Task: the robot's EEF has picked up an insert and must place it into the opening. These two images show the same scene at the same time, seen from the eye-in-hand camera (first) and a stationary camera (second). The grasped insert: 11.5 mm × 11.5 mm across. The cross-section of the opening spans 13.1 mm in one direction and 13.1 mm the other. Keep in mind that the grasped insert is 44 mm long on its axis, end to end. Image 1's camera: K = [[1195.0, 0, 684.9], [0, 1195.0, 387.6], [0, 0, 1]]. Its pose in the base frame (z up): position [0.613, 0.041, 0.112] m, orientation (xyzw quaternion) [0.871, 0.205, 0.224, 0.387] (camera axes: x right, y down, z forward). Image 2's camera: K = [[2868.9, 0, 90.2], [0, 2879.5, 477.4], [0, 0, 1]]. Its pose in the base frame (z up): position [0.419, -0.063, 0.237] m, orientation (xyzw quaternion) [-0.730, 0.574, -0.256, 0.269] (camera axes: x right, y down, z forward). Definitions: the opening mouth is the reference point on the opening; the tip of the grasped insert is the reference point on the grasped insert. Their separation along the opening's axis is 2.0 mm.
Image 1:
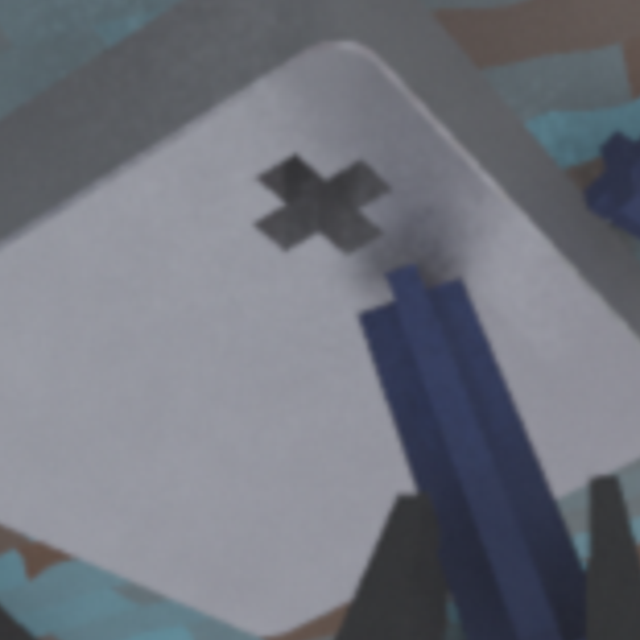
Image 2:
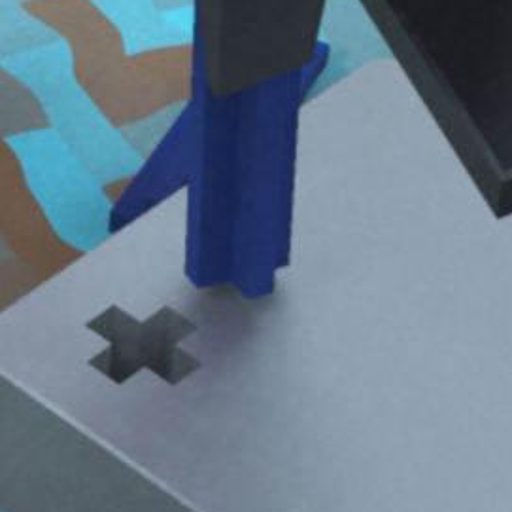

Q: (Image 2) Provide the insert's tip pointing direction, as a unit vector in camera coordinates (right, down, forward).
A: [-0.01, 0.79, 0.61]

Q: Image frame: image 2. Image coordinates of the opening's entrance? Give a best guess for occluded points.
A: (143, 344)

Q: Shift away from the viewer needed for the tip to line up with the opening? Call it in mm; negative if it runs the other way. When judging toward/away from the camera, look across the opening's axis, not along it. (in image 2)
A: -11.6

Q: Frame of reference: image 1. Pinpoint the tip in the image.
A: (413, 304)

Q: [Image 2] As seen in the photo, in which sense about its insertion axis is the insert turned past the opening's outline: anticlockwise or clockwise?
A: clockwise

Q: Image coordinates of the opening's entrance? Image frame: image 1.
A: (322, 206)

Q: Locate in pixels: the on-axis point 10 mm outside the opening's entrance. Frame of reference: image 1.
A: (327, 280)

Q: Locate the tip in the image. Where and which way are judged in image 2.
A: (237, 270)

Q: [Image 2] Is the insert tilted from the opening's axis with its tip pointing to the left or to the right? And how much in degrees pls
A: Right, 4.0 degrees

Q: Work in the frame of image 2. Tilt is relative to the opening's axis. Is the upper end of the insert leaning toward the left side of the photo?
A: Yes

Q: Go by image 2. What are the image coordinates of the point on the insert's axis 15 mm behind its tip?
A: (242, 153)

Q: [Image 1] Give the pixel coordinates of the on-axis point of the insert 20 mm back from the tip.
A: (467, 448)

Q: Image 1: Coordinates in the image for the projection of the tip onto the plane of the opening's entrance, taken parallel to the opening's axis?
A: (411, 291)

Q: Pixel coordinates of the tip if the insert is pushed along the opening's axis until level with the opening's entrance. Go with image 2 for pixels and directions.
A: (235, 283)

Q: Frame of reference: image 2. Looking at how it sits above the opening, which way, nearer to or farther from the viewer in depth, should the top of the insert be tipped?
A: Toward the viewer

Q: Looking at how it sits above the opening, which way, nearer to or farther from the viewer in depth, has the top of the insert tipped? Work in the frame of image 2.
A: Away from the viewer

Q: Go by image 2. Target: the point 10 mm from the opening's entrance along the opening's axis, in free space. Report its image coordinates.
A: (150, 276)

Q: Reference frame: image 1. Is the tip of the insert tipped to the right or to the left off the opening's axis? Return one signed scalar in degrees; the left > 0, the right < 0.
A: 9.6

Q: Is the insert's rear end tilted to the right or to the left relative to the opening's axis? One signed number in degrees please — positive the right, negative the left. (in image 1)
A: 9.6
